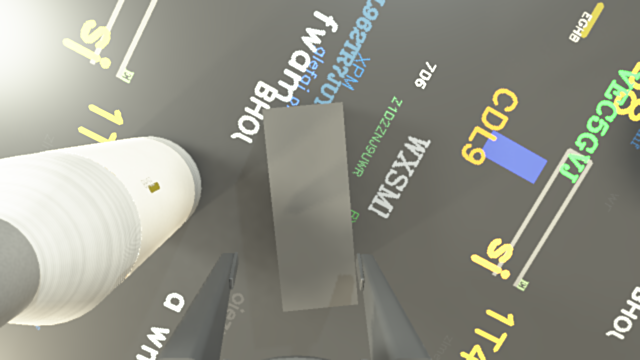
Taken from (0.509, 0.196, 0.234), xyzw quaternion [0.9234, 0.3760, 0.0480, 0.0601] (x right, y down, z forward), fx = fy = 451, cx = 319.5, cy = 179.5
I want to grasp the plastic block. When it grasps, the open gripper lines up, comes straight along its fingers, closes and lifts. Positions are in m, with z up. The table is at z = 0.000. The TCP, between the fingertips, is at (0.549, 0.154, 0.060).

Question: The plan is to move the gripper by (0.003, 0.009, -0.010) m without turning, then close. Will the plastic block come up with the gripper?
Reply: No.
